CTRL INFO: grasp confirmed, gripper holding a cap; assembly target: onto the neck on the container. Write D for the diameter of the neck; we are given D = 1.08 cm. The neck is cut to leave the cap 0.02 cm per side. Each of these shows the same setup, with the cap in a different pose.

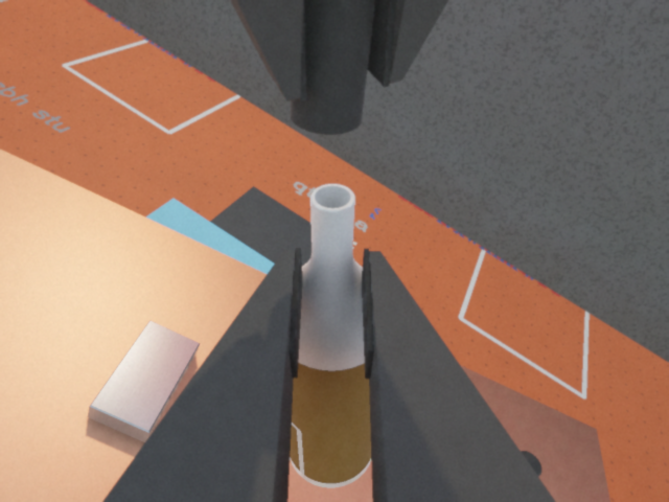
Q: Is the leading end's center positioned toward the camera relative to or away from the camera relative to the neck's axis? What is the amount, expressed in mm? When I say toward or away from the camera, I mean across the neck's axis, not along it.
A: Away, 4 mm

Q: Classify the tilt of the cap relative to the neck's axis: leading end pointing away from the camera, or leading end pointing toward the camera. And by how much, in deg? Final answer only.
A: Toward, 4°

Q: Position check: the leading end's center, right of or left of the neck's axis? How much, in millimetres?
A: Left, 2 mm

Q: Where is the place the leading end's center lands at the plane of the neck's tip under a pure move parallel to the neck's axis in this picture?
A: (326, 186)

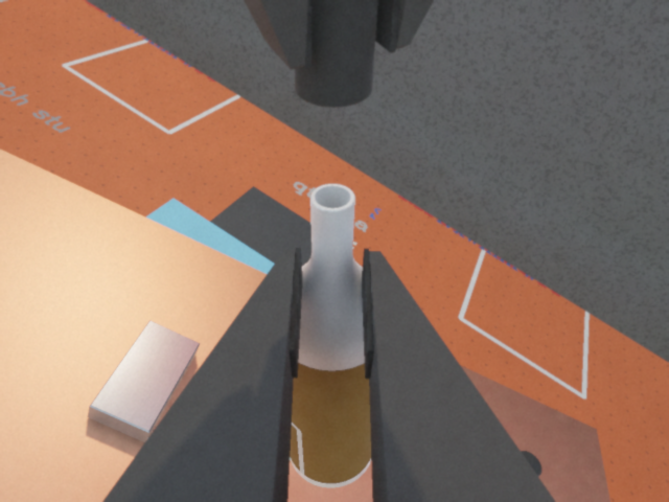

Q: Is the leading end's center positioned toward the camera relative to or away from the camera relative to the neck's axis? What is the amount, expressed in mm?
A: 0 mm

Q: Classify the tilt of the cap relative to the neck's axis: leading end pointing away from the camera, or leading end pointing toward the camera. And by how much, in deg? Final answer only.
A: 0°

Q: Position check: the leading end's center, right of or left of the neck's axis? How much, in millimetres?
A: 0 mm

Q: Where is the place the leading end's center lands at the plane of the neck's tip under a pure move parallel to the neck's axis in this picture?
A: (332, 196)

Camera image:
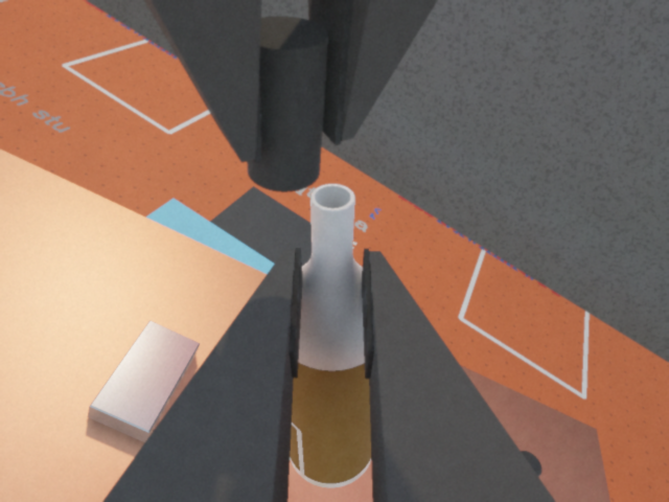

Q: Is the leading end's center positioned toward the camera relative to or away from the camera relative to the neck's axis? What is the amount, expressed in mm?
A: Toward, 5 mm

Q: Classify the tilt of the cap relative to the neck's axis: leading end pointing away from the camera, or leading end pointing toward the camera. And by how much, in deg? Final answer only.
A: Toward, 1°

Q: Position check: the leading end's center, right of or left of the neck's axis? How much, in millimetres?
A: Left, 11 mm

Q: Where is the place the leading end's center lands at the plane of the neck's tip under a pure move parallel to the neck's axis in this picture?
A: (286, 210)

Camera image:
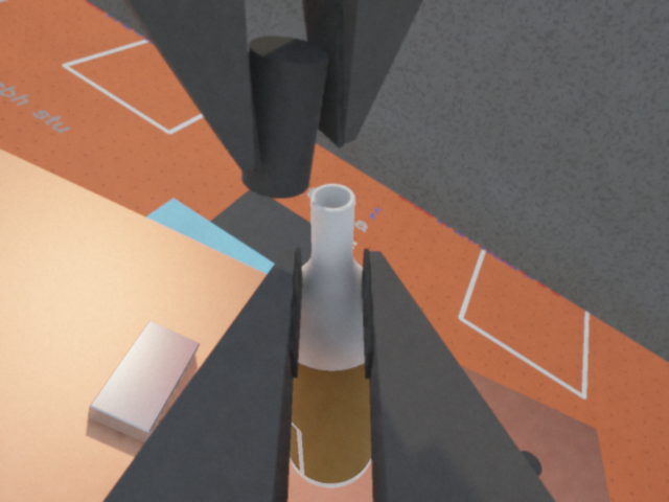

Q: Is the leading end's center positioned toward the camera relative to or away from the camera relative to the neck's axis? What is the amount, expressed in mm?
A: 0 mm

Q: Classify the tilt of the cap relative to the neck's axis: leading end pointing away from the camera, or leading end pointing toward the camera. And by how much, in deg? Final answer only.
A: Toward, 6°

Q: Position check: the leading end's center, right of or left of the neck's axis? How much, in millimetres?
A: Left, 13 mm

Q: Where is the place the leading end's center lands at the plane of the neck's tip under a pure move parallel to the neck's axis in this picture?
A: (277, 199)

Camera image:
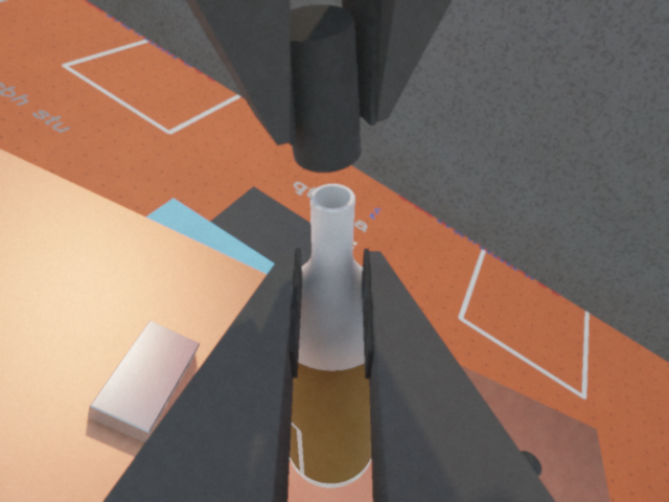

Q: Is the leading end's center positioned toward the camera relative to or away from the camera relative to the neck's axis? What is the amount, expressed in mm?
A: Away, 3 mm

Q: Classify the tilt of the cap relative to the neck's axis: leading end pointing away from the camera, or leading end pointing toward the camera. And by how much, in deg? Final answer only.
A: Away, 3°

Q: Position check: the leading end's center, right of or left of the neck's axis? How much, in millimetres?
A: Left, 1 mm

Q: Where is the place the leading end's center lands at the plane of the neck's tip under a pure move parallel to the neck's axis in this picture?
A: (327, 189)

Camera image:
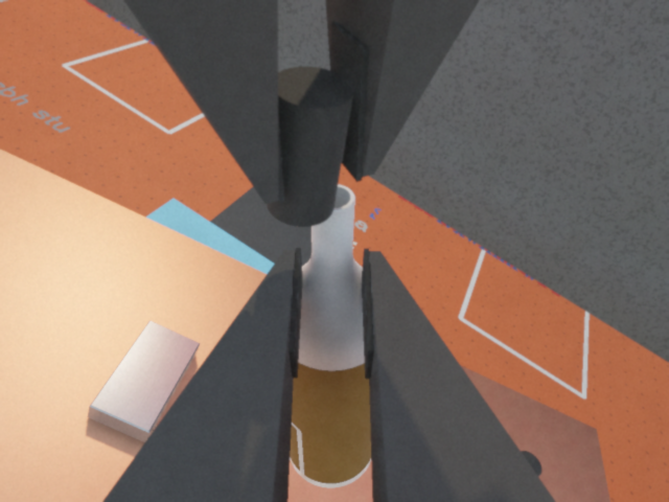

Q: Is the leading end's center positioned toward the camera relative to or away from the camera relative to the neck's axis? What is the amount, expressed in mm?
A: Toward, 4 mm

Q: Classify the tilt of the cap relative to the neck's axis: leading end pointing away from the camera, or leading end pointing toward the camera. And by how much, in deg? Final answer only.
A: Away, 2°

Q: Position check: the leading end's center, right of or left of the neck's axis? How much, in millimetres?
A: Left, 8 mm

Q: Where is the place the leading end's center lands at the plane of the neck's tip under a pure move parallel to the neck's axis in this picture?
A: (300, 207)

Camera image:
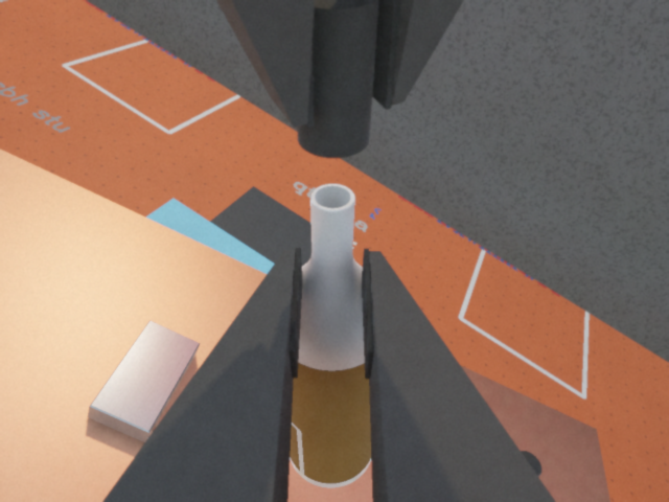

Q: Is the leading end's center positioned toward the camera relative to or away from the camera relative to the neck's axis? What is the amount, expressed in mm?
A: 0 mm

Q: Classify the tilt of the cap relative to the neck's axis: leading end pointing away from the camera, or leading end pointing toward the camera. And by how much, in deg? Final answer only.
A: 0°

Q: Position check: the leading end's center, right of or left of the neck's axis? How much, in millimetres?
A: 0 mm

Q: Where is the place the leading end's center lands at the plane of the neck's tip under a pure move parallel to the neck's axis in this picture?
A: (333, 197)

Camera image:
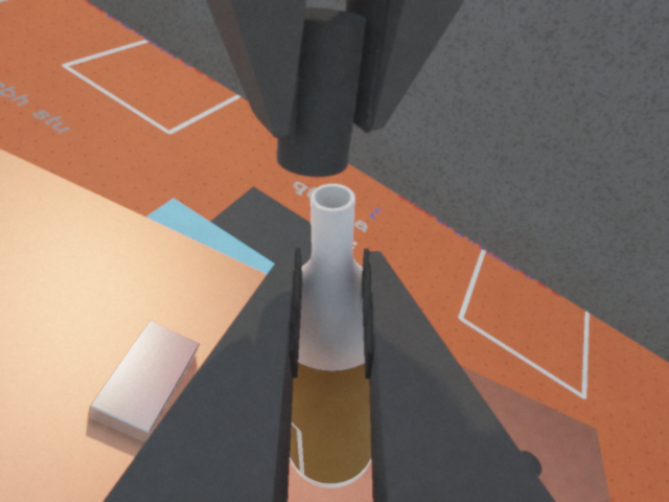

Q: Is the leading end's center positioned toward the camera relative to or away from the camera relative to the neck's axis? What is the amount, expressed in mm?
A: Toward, 3 mm

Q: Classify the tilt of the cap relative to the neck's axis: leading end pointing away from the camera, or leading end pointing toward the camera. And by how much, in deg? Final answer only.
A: Toward, 10°

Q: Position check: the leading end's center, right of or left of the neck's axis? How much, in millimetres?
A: Left, 5 mm

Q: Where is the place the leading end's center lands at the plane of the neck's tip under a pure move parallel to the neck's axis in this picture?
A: (313, 204)
